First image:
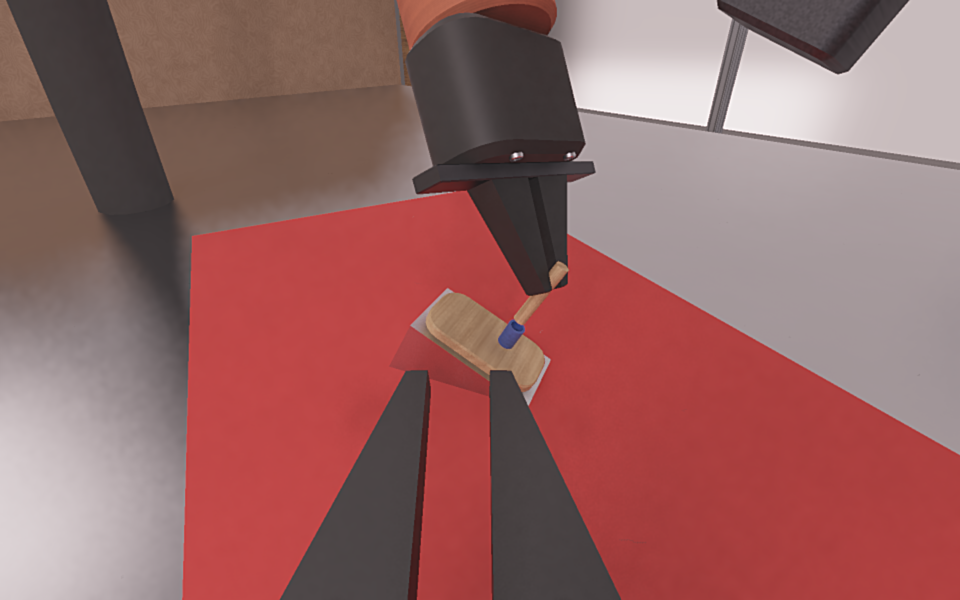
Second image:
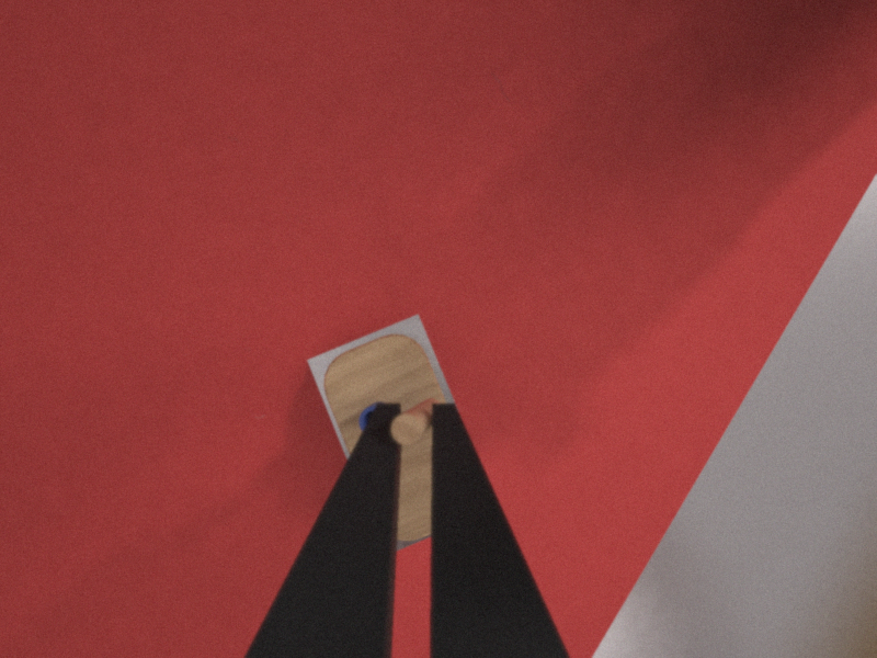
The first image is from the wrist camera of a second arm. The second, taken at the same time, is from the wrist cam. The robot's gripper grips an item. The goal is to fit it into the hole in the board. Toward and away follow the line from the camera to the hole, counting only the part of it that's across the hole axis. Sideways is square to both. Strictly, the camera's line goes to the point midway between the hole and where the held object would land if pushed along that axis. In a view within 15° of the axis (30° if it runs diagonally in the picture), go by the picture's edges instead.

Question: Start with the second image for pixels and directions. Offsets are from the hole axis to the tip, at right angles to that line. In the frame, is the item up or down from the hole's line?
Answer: It's up from the line in the frame.
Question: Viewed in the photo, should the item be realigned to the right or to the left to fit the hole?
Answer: Left
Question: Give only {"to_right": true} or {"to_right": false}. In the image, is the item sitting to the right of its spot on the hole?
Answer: {"to_right": true}
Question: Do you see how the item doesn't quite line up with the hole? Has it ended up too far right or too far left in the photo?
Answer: It's ended up too far right.
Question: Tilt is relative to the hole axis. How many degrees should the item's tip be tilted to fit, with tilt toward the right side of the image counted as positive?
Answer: -8°
